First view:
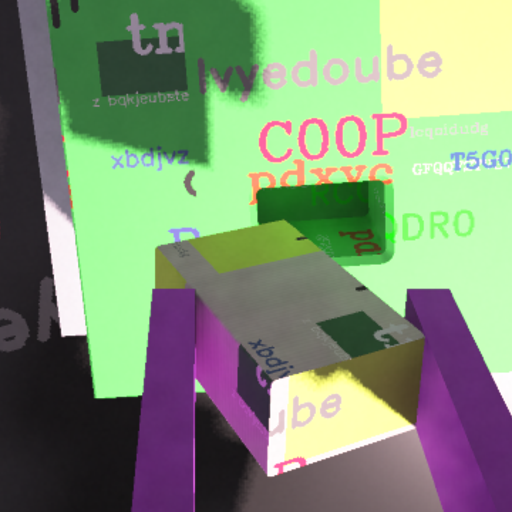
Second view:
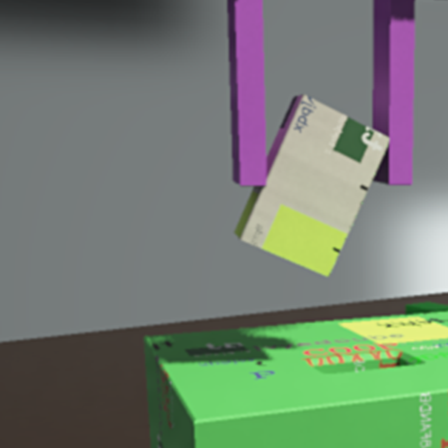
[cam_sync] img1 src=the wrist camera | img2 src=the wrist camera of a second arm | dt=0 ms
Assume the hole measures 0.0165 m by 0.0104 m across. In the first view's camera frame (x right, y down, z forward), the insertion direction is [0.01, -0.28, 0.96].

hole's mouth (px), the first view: (322, 224)
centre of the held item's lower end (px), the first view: (222, 271)
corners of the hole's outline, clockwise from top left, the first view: (256, 190), (386, 182), (387, 257), (260, 265)
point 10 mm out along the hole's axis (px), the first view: (333, 257)
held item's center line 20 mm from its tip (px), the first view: (321, 375)
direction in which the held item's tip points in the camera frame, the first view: [-0.42, -0.31, 0.85]
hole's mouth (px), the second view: (365, 361)
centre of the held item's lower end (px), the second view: (281, 254)
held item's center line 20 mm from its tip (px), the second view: (330, 143)
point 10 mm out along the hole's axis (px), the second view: (363, 304)
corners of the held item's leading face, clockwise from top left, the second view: (233, 232), (317, 268), (329, 277), (240, 239)
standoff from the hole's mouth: 19 mm
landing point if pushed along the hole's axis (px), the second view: (285, 365)
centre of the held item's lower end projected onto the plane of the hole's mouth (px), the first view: (219, 206)
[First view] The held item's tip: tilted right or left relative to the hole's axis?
left
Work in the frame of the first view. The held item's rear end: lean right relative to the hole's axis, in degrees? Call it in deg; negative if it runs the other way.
24
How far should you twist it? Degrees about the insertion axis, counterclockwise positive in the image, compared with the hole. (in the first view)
+4
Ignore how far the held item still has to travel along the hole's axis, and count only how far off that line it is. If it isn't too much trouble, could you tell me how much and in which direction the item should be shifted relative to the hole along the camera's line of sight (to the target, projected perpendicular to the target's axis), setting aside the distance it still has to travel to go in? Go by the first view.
5 mm away from the camera
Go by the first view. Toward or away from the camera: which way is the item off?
Toward the camera
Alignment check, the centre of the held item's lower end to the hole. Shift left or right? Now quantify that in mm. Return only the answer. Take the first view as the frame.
right, 13 mm
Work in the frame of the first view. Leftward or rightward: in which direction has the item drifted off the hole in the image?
Leftward
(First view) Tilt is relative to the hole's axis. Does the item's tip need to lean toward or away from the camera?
It needs to lean away from the camera.
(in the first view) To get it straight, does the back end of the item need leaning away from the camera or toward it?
Toward the camera
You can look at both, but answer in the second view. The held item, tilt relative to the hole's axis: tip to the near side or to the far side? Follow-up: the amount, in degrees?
near side, 2°
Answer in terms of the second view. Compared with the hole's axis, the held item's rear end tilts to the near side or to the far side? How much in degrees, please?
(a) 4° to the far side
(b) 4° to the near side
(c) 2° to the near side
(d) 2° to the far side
d
